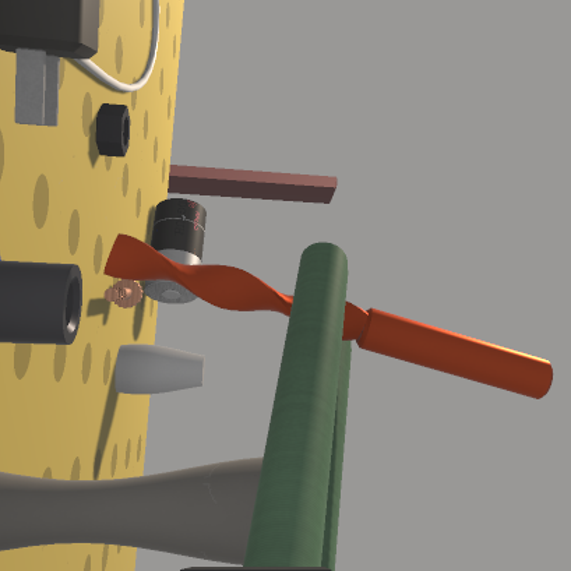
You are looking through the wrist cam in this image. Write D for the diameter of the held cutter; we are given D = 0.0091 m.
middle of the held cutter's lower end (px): (111, 253)
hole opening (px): (73, 304)
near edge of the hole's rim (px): (67, 304)
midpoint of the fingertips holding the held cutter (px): (327, 302)
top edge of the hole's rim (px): (74, 281)
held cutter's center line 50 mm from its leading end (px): (344, 321)
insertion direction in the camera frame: [-0.98, -0.06, -0.18]
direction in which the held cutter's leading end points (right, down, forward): [-0.94, -0.30, -0.18]
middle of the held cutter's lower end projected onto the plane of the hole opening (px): (79, 251)
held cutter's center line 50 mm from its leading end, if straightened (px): (354, 266)
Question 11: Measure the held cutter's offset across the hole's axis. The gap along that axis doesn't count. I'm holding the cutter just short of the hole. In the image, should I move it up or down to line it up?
down
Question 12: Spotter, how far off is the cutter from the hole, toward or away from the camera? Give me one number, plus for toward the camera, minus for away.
-2.4 mm
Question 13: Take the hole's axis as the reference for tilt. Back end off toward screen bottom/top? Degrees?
Toward screen bottom, 14°
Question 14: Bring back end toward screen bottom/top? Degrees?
Toward screen top, 14°
